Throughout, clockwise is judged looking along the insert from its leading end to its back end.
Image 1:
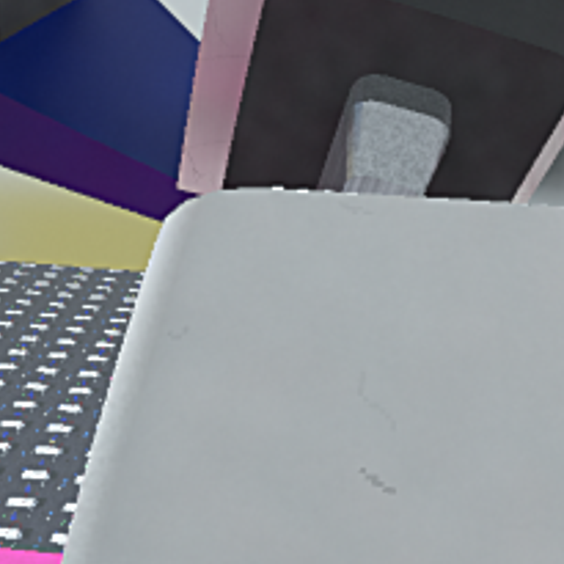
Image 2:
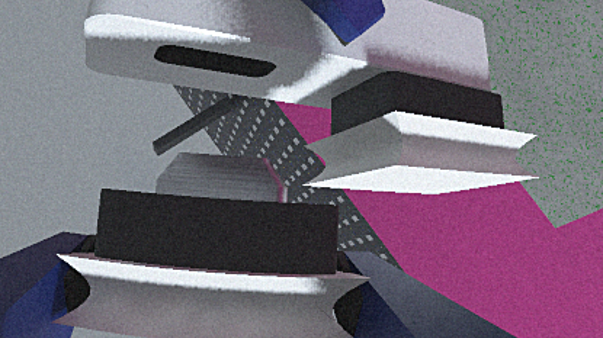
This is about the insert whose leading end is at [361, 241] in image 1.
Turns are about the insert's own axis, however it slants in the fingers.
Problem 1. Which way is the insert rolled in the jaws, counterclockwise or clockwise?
Clockwise
